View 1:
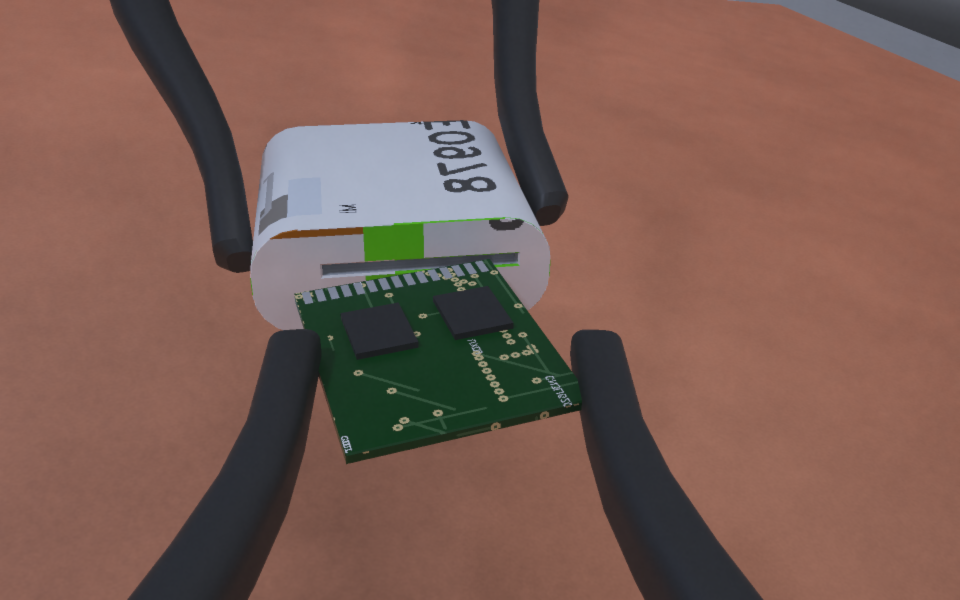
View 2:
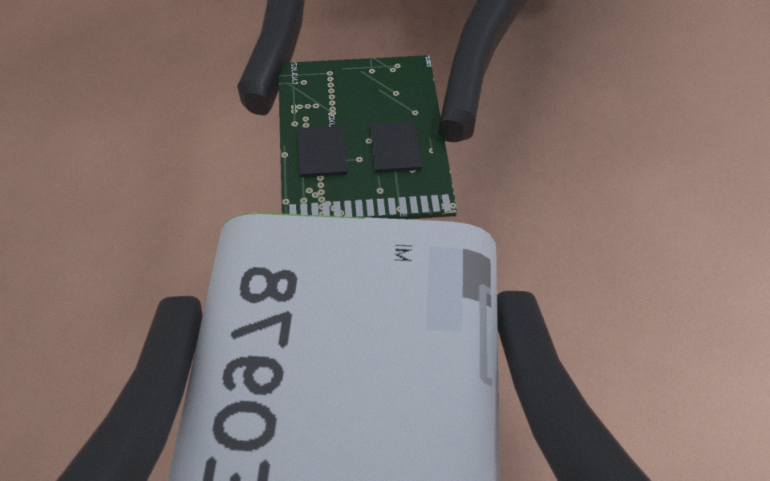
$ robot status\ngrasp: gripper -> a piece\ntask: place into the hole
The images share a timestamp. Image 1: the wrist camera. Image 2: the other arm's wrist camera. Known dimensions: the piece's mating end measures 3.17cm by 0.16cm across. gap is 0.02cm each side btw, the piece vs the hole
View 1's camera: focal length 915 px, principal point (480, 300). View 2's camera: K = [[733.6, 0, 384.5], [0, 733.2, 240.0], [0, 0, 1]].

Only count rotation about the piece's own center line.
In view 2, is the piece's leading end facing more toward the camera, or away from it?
Toward
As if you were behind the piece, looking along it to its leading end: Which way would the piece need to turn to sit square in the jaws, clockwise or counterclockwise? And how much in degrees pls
2° clockwise
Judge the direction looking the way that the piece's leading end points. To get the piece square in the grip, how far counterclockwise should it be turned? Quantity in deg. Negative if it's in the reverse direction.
-2
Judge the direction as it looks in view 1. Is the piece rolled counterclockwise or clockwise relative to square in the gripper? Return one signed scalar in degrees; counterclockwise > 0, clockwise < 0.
2
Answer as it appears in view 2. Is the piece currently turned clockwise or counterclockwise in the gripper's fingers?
Clockwise
